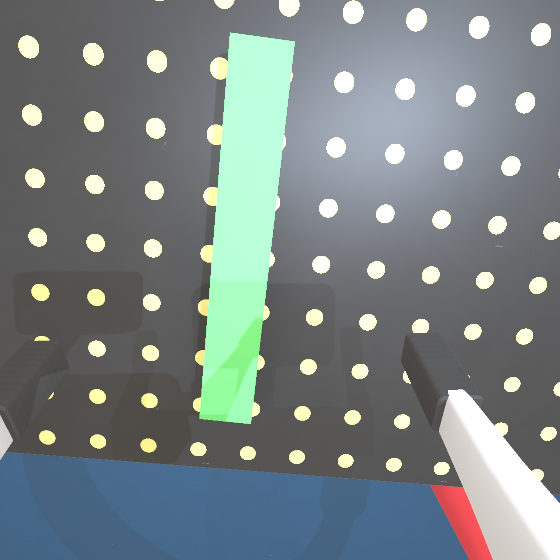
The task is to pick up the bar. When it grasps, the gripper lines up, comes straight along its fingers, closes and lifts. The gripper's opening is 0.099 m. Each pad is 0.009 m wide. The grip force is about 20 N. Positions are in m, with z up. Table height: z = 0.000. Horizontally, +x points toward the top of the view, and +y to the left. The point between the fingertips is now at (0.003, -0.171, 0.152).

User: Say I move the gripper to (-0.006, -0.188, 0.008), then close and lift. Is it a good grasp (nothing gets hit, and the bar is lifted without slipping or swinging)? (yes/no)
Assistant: yes

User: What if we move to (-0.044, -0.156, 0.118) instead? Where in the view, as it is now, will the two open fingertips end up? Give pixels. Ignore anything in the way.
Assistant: (89, 426) and (330, 421)

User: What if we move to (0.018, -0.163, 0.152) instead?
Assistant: (29, 305) and (377, 298)

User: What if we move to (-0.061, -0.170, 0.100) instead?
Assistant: (141, 434) and (352, 430)

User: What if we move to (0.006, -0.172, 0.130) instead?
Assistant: (101, 319) and (383, 314)

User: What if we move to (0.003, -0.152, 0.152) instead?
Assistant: (1, 355) and (338, 348)

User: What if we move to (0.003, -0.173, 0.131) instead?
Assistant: (105, 329) and (389, 324)
